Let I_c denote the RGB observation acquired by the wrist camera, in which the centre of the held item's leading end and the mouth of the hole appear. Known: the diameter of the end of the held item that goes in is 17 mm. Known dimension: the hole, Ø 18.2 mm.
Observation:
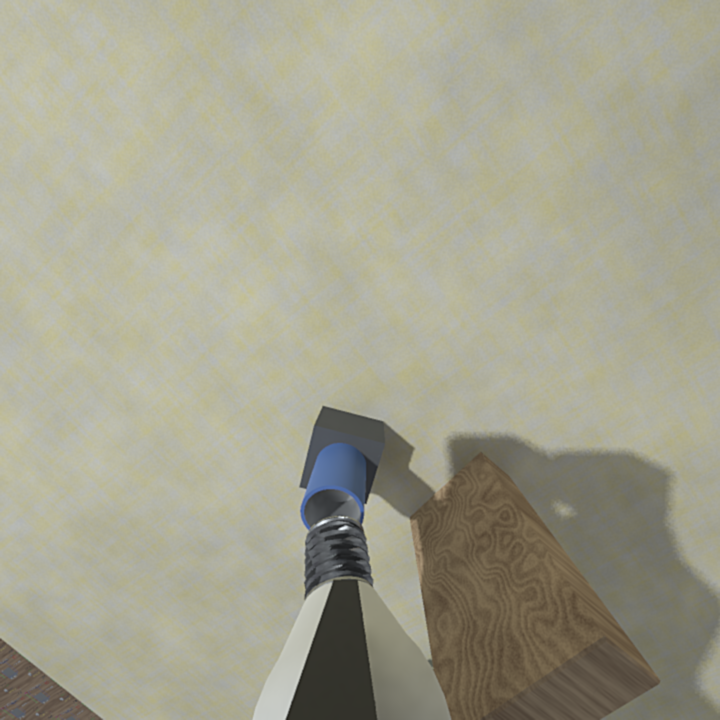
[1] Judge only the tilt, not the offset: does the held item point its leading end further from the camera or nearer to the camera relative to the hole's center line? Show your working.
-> Leading end at (335, 535)
10 mm back along its center line: (338, 572)
If it were straight, that would be at (330, 567)
The difference has a component of 4.7 px further from the camera
At about 3.24 px/mm, that's 4.7 / 3.24 = 1.5 mm
Its tail end leans asin(1.5 / 10) = 9° that way, so its leading end points nearer to the camera
So: nearer

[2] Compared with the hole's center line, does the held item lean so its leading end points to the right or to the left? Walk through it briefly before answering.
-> Leading end at (335, 535)
10 mm back along its center line: (338, 572)
If it were straight, that would be at (330, 567)
The difference has a component of 8.7 px to the right
At about 4.01 px/mm, that's 8.7 / 4.01 = 2.2 mm
Its tail end leans asin(2.2 / 10) = 13° that way, so its leading end points to the left
So: left

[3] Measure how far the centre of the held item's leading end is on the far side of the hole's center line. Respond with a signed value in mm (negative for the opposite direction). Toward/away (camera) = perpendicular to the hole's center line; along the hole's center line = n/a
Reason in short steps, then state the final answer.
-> Leading end at (335, 535), hole at (332, 513)
Gap along the axis ≈ 11.6 mm
Pushed straight in, it lands at (339, 506)
Its miss has a component of 8.4 px nearer to the camera
Scale that way ≈ 2.67 px/mm
Offset = 8.4 / 2.67 = 3.1 mm
So: -3.1

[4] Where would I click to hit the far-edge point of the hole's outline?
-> (328, 536)

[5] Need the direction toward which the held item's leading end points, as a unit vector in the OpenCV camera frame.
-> [-0.15, -0.40, 0.91]

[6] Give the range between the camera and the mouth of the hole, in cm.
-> 10.8 cm
